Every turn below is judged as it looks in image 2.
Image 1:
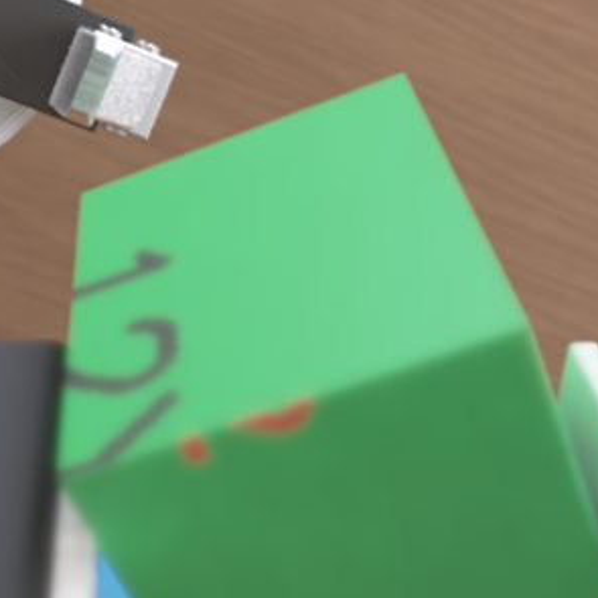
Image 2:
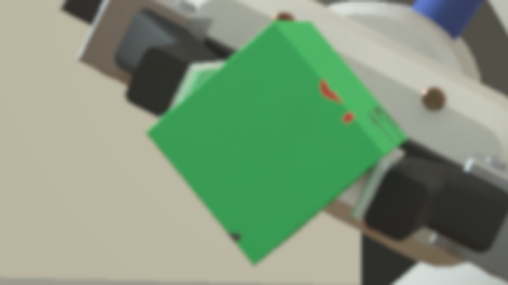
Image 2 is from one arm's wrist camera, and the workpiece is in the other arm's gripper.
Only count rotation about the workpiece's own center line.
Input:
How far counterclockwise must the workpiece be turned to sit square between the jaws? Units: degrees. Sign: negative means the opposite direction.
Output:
23
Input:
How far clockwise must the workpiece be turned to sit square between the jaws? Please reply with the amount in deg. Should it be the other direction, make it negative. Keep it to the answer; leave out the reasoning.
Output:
-23
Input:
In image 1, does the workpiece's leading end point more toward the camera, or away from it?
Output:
away
